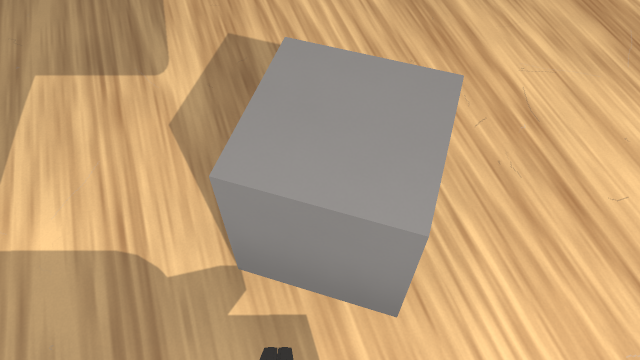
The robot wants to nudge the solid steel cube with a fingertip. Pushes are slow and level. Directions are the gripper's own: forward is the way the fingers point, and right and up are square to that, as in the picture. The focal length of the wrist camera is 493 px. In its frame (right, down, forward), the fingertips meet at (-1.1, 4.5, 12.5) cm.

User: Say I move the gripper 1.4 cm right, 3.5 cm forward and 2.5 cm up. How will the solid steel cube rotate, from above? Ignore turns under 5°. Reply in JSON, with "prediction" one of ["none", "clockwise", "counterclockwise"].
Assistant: {"prediction": "none"}

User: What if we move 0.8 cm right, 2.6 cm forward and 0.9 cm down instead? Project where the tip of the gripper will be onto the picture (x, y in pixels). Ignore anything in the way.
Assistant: (312, 323)

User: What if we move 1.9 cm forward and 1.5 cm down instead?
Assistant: (284, 353)

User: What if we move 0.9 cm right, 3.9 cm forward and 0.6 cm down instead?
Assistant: (314, 292)

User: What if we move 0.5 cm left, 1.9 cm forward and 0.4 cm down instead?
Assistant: (266, 326)
